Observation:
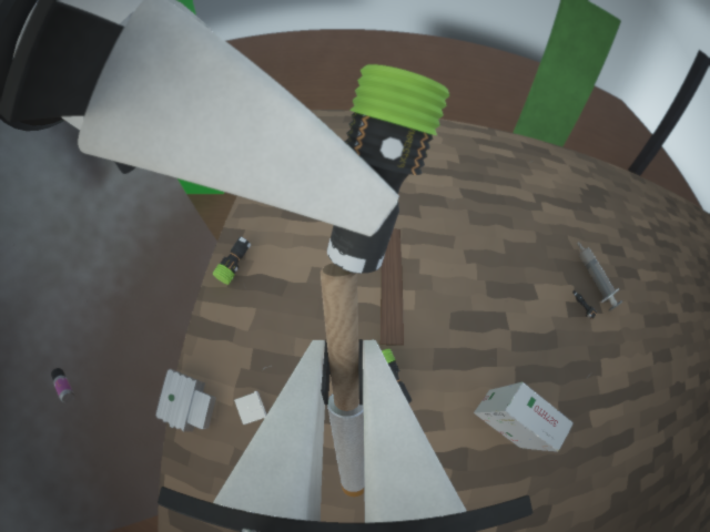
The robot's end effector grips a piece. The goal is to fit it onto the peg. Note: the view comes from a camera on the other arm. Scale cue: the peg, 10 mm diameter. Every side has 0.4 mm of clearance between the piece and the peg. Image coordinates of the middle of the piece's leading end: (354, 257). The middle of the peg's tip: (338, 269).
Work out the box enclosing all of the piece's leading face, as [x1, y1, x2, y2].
[327, 243, 380, 274]

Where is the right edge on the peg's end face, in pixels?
(354, 268)

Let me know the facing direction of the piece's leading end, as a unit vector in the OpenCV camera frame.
[-0.25, 0.83, 0.49]

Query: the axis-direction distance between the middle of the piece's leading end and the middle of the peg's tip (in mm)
2 mm

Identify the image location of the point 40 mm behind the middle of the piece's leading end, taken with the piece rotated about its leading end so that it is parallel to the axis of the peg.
(350, 105)

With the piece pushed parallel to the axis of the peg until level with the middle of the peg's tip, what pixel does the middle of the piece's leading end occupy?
(354, 264)

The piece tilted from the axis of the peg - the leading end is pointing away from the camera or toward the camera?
away

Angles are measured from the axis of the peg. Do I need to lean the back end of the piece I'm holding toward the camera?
No.

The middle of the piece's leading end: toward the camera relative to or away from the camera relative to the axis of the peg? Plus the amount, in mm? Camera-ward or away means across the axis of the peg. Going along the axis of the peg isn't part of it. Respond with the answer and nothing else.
away, 2 mm

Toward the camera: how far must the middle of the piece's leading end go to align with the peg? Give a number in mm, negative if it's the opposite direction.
2
